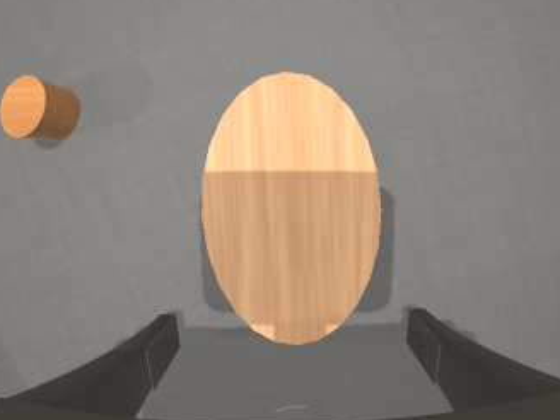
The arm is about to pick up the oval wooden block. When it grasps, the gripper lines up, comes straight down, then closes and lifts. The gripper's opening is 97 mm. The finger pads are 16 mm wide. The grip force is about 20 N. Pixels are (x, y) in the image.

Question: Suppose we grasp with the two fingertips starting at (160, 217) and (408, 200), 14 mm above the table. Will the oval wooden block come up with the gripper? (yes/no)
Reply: yes
